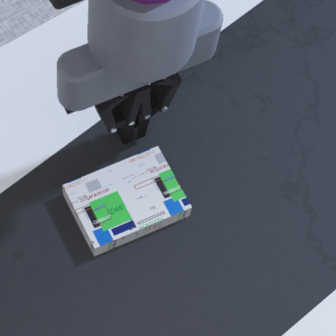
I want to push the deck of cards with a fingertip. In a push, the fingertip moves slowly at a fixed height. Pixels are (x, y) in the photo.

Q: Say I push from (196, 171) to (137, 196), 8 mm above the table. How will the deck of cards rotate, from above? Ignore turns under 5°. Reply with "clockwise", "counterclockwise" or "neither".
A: neither

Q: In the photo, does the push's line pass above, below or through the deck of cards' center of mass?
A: Through it

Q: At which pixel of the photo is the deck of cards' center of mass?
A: (126, 200)
